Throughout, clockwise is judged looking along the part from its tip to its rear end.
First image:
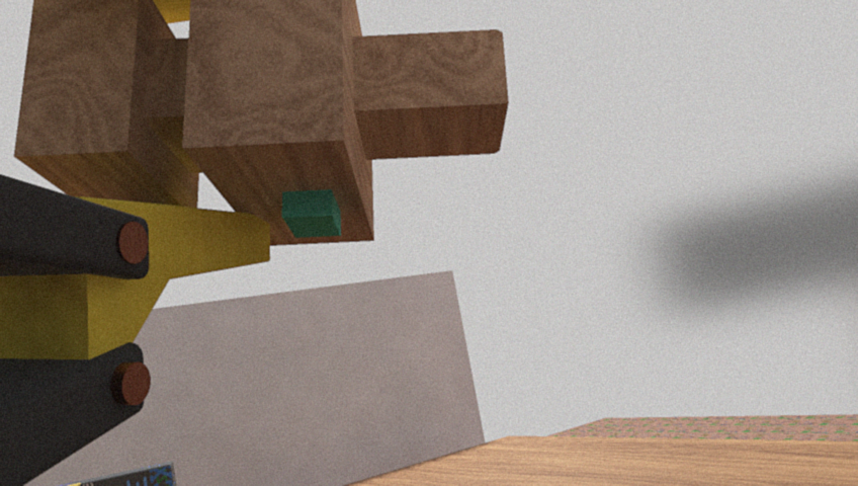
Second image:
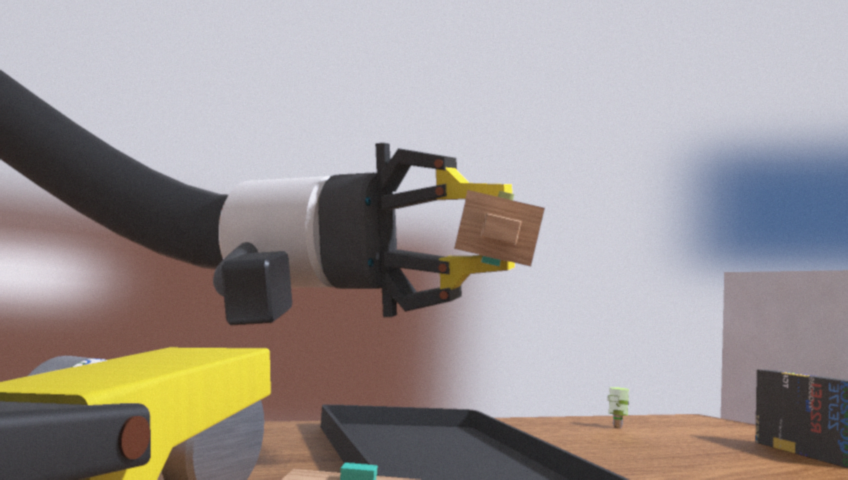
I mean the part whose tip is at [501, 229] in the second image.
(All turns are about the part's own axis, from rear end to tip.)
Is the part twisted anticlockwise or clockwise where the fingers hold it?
clockwise
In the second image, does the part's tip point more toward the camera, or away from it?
toward
